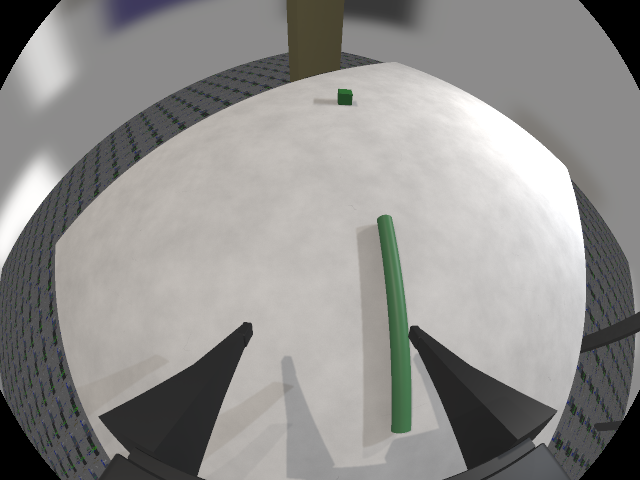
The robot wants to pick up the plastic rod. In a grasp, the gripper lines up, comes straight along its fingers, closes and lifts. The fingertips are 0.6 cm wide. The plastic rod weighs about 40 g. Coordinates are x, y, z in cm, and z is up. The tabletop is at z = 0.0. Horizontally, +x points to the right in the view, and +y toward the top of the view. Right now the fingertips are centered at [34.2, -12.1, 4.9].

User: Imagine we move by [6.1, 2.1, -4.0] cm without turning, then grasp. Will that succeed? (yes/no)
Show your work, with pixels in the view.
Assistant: Open fingertips: [339, 312] and [447, 308]
Their height above the table: 0.9 cm
Way in: clear.
The fingers overlap it by 1.3 cm from their tips.
Width at the pads: 1.5 cm
Once gripped, the pads press on it head-on.
Weight: about 40 g
Center of mass: [397, 316]
The pads can hold that.
Answer: yes
